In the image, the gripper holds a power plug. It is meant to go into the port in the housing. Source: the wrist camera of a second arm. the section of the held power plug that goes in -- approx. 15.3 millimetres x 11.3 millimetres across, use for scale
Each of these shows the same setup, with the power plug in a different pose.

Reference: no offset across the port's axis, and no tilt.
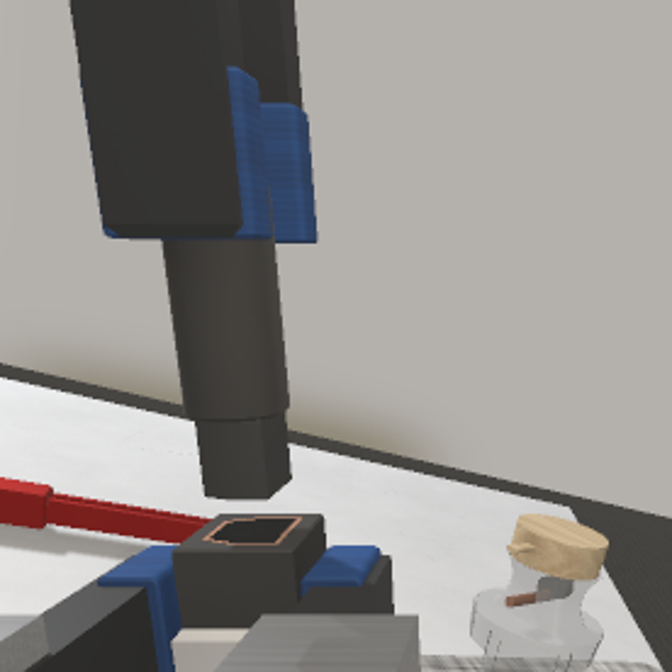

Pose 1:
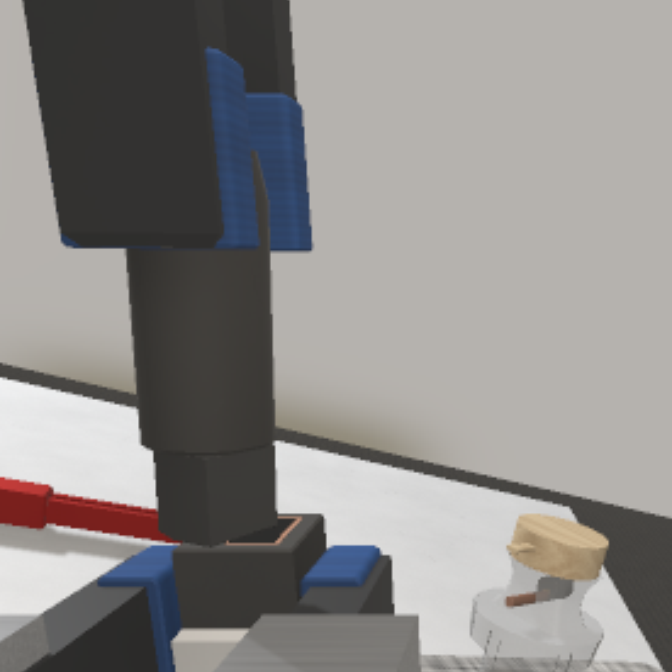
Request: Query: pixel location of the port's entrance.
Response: [252, 530]

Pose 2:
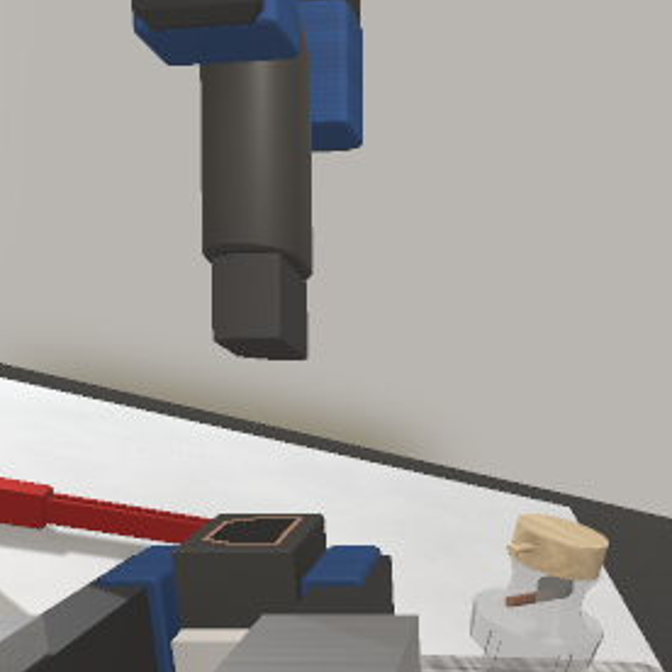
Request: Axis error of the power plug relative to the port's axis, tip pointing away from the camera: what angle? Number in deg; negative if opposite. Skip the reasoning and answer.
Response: -16
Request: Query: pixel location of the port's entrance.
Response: [252, 530]

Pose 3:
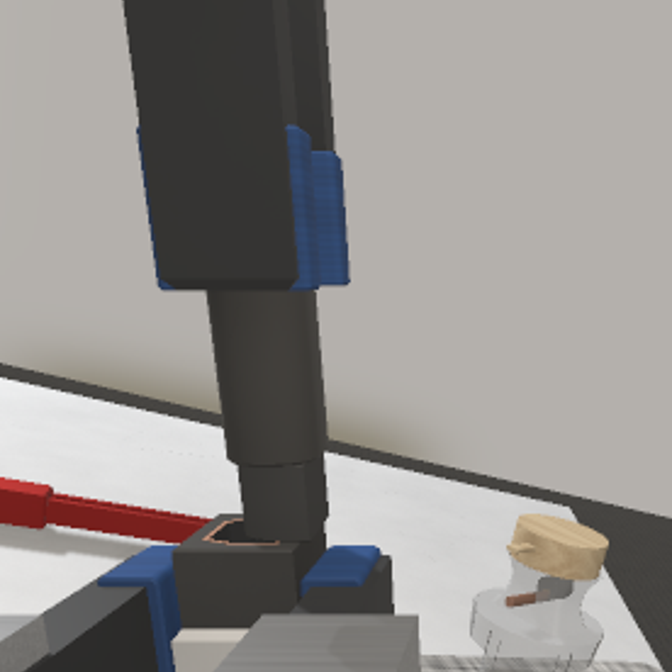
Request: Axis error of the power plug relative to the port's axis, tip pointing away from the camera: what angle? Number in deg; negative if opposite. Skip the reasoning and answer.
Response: 1
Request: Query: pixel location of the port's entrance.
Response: [252, 530]

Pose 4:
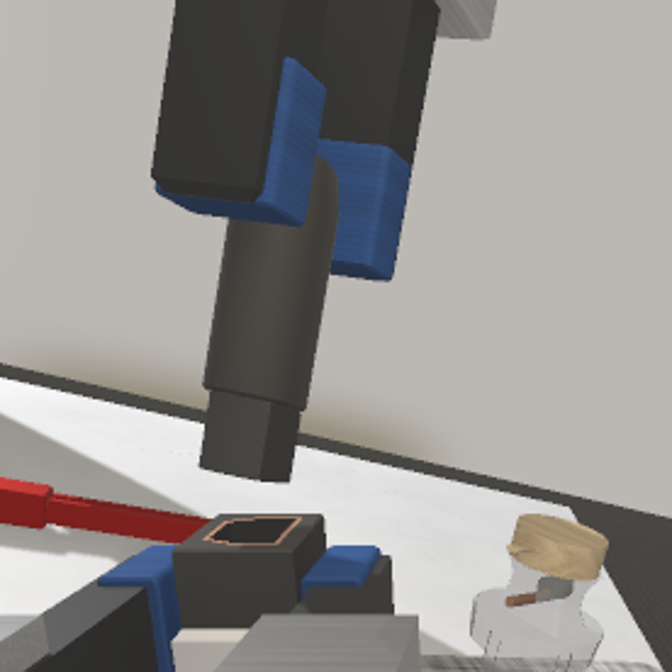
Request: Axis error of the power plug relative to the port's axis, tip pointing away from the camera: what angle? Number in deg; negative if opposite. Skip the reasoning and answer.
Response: -9
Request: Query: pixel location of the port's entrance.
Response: [252, 530]

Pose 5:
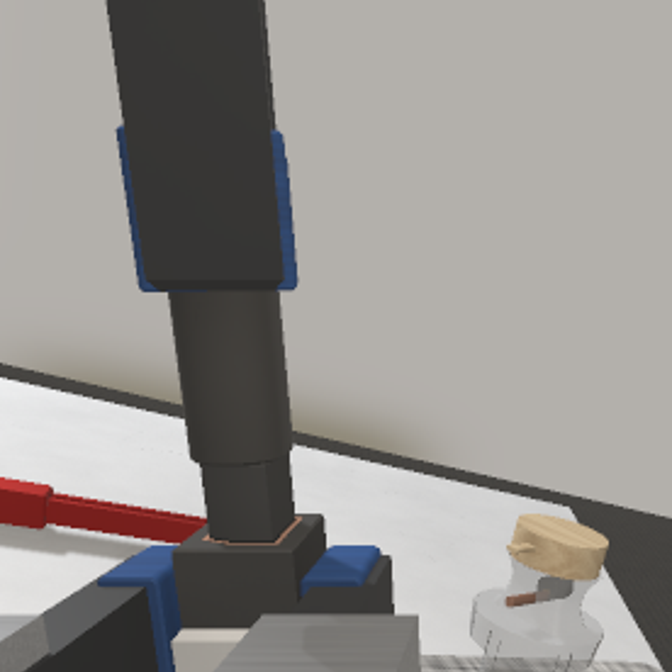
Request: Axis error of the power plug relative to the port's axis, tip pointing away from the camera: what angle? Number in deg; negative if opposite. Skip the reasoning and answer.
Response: 0
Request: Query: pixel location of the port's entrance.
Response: [252, 530]

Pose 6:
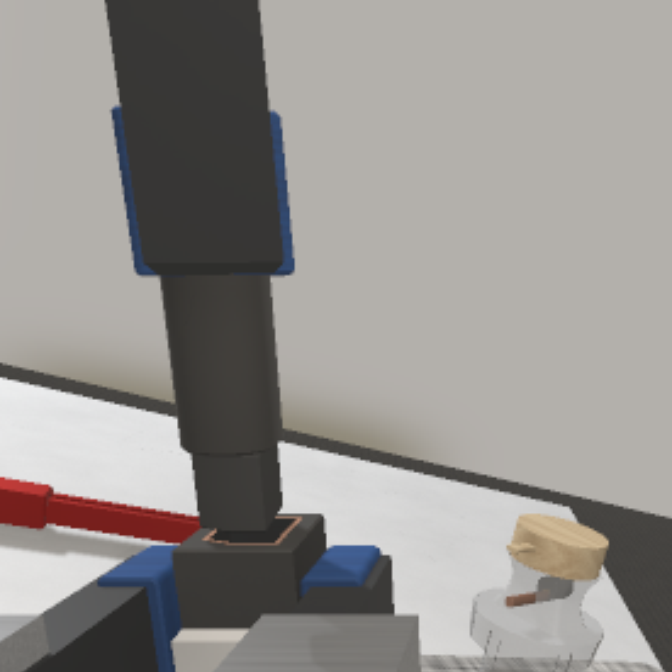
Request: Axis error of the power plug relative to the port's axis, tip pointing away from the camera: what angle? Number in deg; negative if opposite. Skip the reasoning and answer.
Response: 2
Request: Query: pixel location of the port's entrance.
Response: [252, 530]
